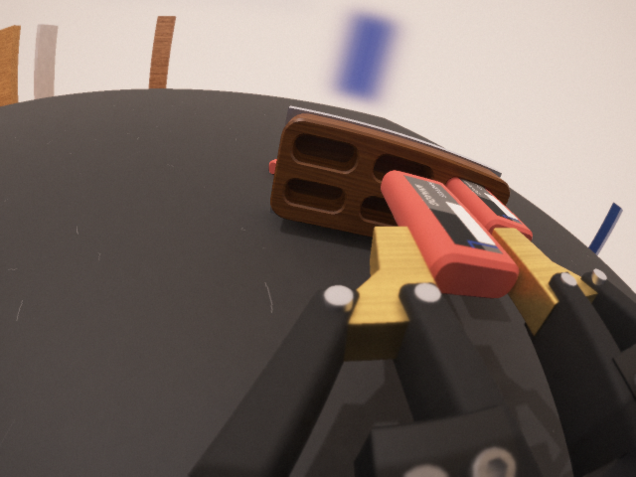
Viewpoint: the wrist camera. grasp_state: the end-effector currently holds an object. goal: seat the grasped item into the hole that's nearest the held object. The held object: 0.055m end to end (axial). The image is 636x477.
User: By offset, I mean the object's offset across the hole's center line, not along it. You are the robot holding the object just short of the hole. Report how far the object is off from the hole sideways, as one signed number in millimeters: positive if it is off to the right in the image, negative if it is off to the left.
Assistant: -1.2 mm
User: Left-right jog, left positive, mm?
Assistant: -1.2 mm
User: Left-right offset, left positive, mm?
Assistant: 1.2 mm
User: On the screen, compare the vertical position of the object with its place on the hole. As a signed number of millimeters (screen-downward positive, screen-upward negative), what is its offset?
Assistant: -1.2 mm
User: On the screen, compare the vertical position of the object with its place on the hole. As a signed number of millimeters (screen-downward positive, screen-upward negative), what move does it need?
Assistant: +1.2 mm
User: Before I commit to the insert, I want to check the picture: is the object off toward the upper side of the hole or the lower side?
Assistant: It's off toward the upper side in the picture.
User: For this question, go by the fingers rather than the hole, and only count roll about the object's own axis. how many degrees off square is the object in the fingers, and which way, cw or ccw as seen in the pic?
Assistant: 11° cw
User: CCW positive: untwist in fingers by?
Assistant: +11°
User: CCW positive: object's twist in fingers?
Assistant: -11°
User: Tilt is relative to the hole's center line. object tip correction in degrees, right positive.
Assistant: 2
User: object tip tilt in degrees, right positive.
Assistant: -2
